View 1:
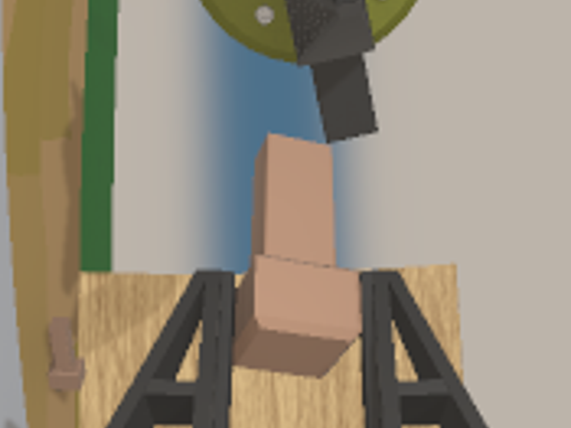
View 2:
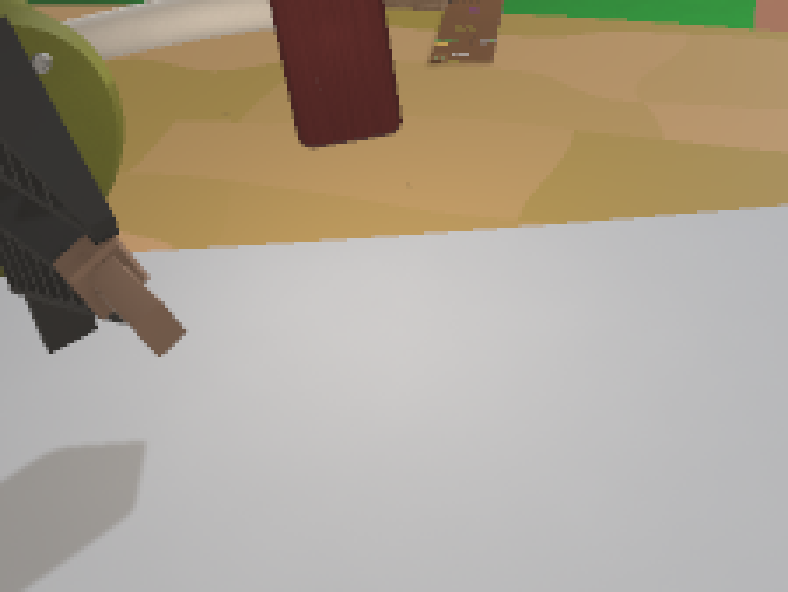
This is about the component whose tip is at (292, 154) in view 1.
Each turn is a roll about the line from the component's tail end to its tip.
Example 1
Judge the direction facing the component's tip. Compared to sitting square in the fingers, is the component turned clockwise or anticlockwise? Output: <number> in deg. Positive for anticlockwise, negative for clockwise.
+18

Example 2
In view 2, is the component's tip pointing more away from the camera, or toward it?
toward
